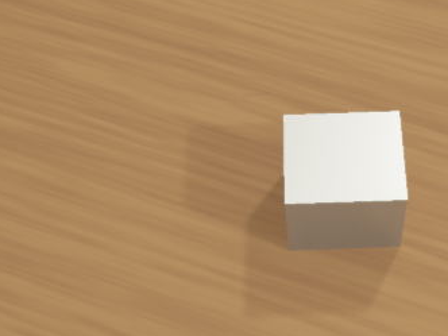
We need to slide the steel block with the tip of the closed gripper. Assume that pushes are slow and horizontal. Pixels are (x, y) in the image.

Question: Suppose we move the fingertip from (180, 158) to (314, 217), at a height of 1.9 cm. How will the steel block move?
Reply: It slides, and turns counterclockwise by about 25° (seen from above).
